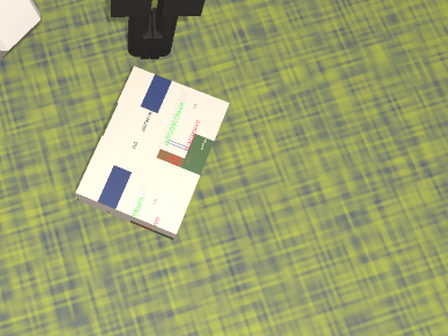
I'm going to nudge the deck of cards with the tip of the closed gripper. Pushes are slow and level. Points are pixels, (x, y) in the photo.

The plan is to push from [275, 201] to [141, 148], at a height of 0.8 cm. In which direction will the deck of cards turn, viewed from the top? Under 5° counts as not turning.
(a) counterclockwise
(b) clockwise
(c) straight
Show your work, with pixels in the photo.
In the photo, it goes mostly left.
The center of mass is at [153, 152].
The push's line passes through the center of mass.
Pushing left, through the center of mass, slides it with almost no turn.
Answer: c
